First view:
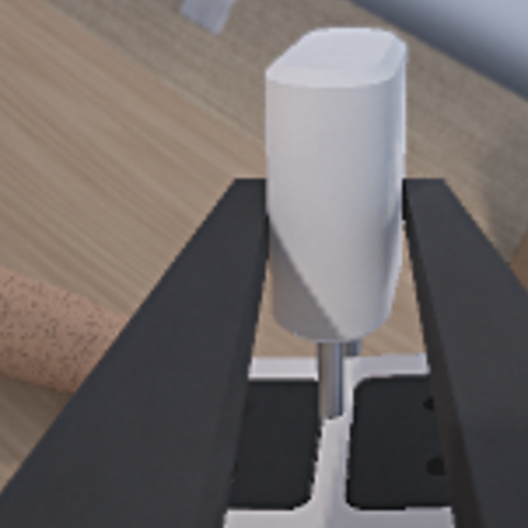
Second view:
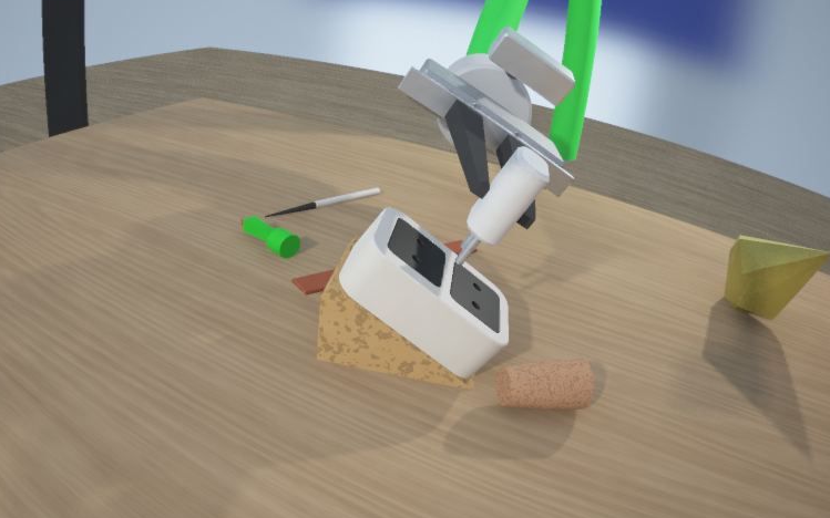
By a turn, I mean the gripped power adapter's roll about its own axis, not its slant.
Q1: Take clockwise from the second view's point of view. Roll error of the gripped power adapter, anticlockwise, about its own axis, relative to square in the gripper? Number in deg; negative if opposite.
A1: -10
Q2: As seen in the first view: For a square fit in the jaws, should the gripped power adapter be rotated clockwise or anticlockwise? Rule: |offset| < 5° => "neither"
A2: anticlockwise
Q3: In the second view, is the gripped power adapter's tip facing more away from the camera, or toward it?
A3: away
